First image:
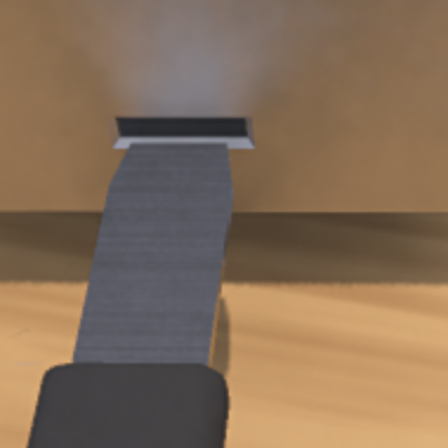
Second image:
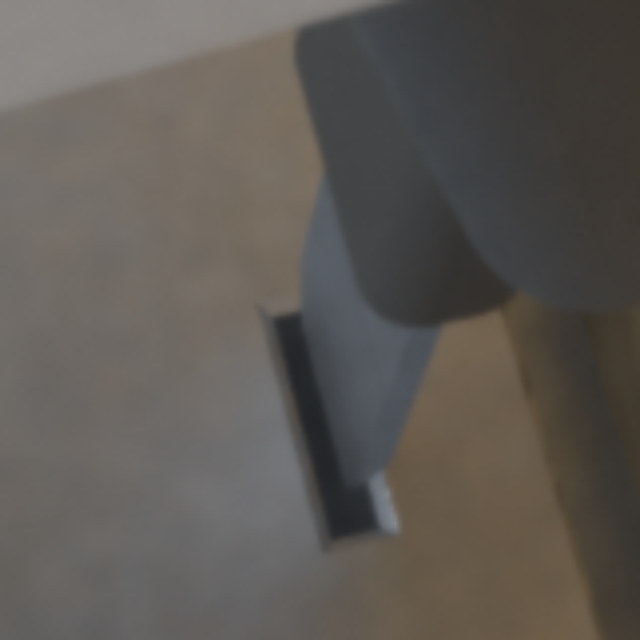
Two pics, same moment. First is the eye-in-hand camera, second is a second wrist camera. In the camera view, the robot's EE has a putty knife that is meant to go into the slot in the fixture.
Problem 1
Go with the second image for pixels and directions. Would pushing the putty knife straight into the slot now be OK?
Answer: Yes. It's lined up and straight, so push it straight in.
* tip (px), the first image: (179, 146)
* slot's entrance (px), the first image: (181, 132)
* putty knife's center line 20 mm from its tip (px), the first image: (159, 263)
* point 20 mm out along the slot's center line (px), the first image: (161, 248)
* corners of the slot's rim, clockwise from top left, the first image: (114, 122), (244, 122), (247, 143), (118, 142)
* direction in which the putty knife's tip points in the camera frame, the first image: [0.02, -0.75, 0.66]
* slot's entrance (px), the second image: (327, 416)
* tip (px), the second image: (330, 403)
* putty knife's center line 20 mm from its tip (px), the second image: (367, 288)
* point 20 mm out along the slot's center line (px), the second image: (362, 304)
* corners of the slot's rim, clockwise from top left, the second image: (272, 311), (321, 300), (383, 524), (332, 537)
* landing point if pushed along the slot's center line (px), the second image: (326, 416)
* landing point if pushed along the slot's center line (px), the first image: (181, 132)

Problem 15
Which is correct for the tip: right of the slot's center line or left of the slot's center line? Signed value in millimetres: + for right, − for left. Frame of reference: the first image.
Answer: 0.1

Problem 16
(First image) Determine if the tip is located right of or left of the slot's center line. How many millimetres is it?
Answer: 0.1 mm right
